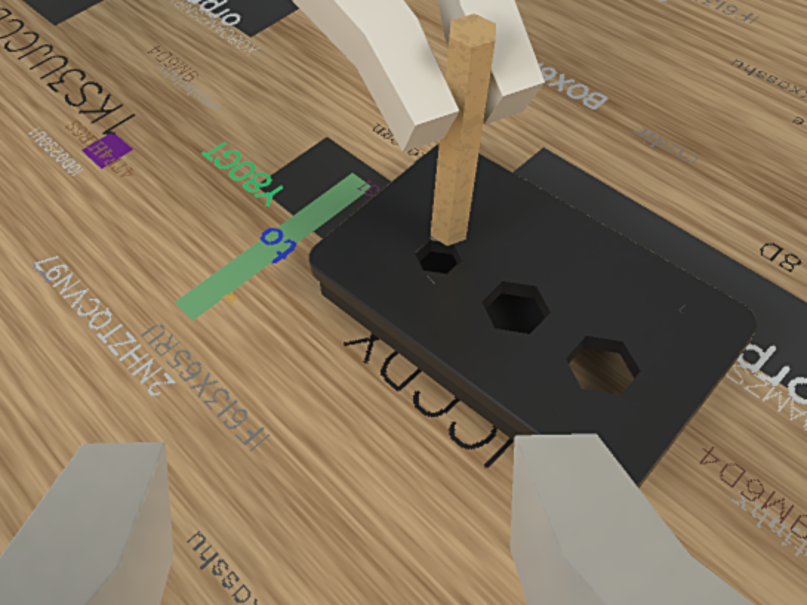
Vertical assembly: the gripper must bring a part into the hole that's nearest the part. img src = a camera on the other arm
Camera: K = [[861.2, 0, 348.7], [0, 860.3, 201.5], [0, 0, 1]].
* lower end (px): [448, 229]
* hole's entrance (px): [438, 255]
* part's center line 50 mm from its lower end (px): [468, 70]
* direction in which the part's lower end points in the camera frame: [0.02, 0.62, 0.78]
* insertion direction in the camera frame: [0.07, 0.67, 0.74]
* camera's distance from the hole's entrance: 20.4 cm
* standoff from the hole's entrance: 5.4 mm
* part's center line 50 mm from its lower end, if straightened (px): [452, 59]
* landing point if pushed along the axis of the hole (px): [448, 244]
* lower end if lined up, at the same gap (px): [438, 240]
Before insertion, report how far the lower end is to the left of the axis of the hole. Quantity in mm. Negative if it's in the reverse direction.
-2.3
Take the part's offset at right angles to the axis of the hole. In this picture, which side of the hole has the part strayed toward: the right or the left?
It has strayed toward the right.
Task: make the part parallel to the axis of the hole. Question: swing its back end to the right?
no
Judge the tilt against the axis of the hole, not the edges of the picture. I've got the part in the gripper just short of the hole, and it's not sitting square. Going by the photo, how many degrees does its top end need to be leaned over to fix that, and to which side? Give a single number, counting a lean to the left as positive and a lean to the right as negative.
3°
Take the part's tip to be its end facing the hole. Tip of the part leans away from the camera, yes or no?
Yes
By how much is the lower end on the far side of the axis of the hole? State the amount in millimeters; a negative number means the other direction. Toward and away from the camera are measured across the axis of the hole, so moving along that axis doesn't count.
3.5
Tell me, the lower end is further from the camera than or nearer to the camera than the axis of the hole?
further
